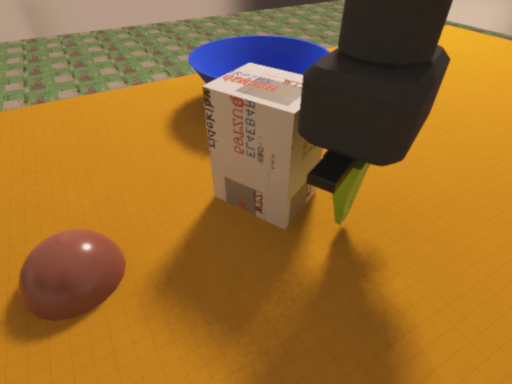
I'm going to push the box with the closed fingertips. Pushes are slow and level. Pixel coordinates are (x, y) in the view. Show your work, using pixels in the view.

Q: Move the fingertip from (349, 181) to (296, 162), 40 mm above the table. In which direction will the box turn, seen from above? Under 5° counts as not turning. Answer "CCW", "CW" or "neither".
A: Center of mass: (266, 145)
Looking along the push, its line passes 1 mm left of the center of mass.
That leaves almost no lever to turn it.
Answer: neither
